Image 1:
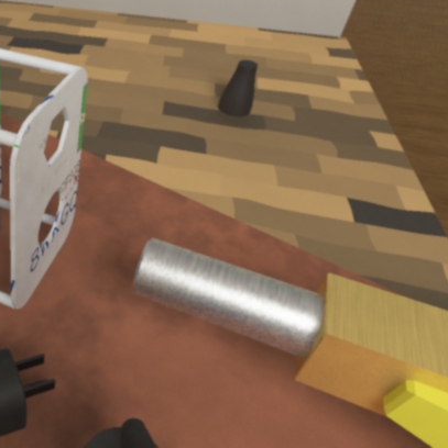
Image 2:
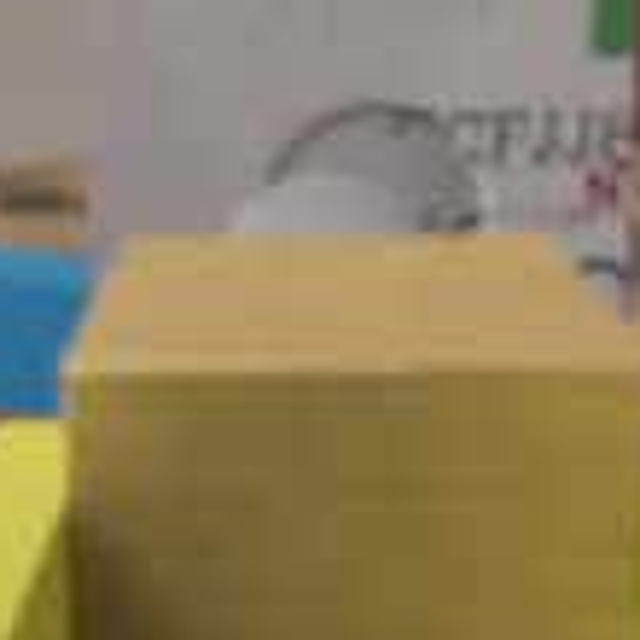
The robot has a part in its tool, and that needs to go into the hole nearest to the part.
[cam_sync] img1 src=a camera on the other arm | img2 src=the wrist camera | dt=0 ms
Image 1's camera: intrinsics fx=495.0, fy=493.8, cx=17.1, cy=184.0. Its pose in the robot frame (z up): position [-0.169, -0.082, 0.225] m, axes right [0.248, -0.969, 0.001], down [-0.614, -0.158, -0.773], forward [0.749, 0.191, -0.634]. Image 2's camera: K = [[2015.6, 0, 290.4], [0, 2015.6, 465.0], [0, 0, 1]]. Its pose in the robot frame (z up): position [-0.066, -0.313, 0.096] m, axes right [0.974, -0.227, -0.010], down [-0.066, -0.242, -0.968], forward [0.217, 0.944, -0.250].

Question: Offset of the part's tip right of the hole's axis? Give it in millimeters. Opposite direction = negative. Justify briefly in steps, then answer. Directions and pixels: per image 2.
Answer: Tip at (326, 288), hole at (379, 222)
Gap along the axis ≈ 46.8 mm
Pushed straight in, it lands at (320, 230)
Its miss has a component of 58.1 px left
Scale that way ≈ 7.53 px/mm
Offset = 58.1 / 7.53 = 7.7 mm
=> -7.7
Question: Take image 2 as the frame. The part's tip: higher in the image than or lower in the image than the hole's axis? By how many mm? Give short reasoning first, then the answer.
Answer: Tip at (326, 288), hole at (379, 222)
Gap along the axis ≈ 46.8 mm
Pushed straight in, it lands at (320, 230)
Its miss has a component of 8.0 px down in the image
Scale that way ≈ 7.51 px/mm
Offset = 8.0 / 7.51 = 1.1 mm
=> 1.1 mm lower
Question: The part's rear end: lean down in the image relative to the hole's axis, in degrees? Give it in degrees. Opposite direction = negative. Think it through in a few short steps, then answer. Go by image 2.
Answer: Tip at (326, 288)
50 mm back along its center line: (334, 384)
If it were straight, that would be at (334, 384)
The difference has a component of 0.0 px down in the image
At about 11.32 px/mm, that's 0.0 / 11.32 = 0.0 mm
Its rear end leans asin(0.0 / 50) = 0° that way
=> 0
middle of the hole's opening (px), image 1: (51, 218)
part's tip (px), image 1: (140, 264)
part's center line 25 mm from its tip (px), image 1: (198, 284)
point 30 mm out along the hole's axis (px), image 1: (110, 239)
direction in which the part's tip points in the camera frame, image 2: [0.00, -0.25, 0.97]
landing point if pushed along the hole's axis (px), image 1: (45, 229)
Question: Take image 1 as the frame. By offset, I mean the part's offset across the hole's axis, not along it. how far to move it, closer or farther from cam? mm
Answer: farther, 4.7 mm
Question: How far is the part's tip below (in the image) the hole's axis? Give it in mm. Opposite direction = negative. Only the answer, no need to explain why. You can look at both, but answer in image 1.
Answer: 6.3
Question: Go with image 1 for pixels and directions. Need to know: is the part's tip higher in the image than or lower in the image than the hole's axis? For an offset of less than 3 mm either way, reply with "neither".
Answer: lower
